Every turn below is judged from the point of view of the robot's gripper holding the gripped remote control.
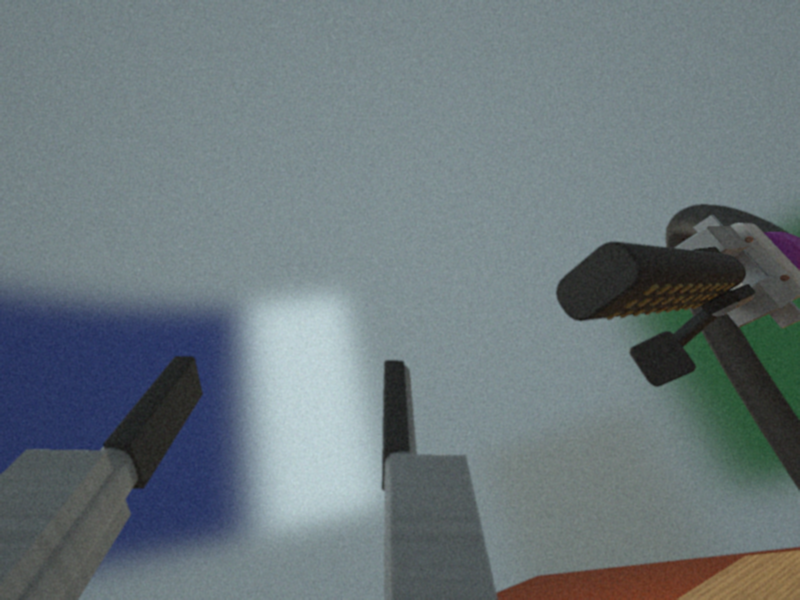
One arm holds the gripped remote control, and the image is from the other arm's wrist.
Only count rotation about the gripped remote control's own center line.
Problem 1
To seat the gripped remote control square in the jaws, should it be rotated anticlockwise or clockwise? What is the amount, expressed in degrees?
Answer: 3° anticlockwise
